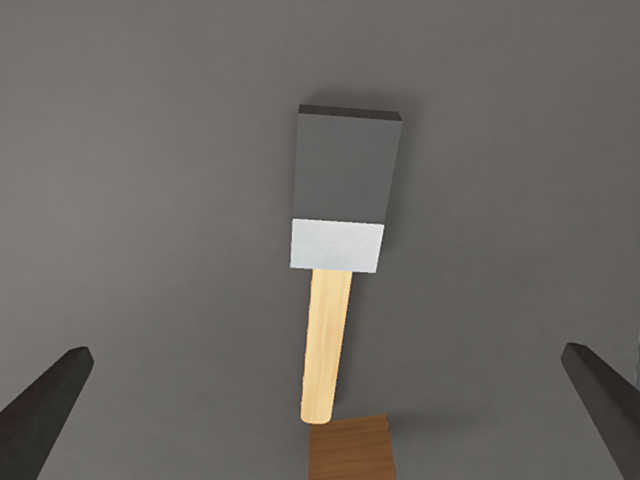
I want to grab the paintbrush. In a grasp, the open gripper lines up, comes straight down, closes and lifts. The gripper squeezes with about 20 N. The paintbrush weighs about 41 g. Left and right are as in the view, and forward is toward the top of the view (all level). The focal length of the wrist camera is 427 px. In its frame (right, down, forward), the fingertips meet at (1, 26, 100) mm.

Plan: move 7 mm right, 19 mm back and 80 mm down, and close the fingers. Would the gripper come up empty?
Yes.

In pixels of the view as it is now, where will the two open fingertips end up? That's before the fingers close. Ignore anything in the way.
(208, 237) and (473, 234)

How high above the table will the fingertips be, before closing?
21 mm
